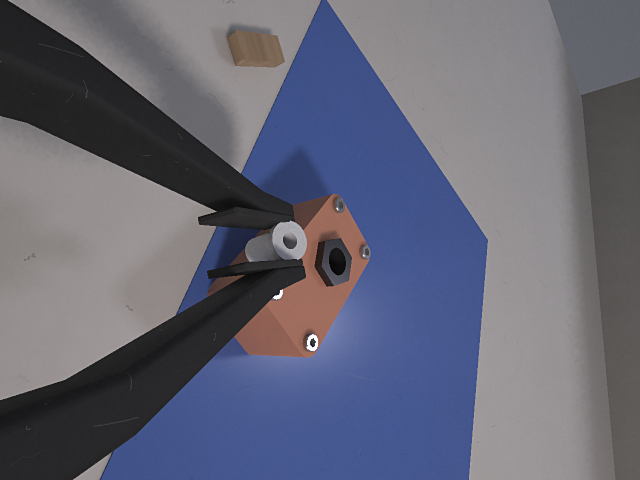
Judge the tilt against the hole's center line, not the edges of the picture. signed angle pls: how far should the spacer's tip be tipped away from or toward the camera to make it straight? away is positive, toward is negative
-11°
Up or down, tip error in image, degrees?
Down 4°
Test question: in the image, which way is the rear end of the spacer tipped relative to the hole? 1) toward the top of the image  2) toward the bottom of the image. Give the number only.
1
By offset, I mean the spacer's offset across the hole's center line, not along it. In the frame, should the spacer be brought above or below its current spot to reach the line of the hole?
Below
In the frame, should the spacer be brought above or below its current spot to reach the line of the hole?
Below
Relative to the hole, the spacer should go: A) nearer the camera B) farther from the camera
B
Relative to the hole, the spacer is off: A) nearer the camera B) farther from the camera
A
